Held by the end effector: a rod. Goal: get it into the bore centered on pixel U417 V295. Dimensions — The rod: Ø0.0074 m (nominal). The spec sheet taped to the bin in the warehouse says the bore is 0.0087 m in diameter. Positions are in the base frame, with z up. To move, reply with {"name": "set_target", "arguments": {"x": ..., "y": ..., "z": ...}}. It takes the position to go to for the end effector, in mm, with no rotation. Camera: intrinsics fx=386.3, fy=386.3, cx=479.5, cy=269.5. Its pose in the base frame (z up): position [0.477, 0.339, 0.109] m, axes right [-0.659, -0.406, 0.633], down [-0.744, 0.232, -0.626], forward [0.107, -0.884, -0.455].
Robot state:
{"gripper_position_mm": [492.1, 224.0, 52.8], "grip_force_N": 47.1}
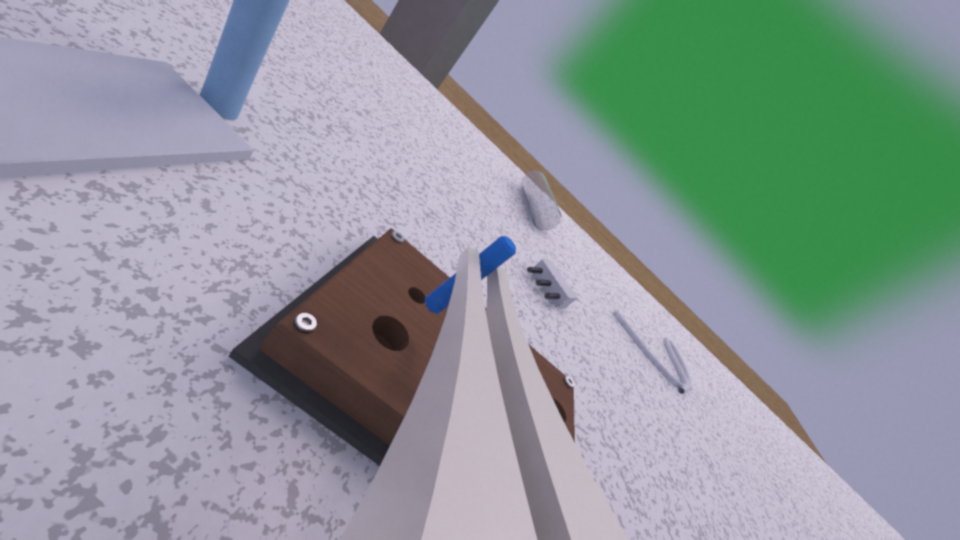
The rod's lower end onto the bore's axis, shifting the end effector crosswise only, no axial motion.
{"name": "set_target", "arguments": {"x": 501.6, "y": 208.8, "z": 52.8}}
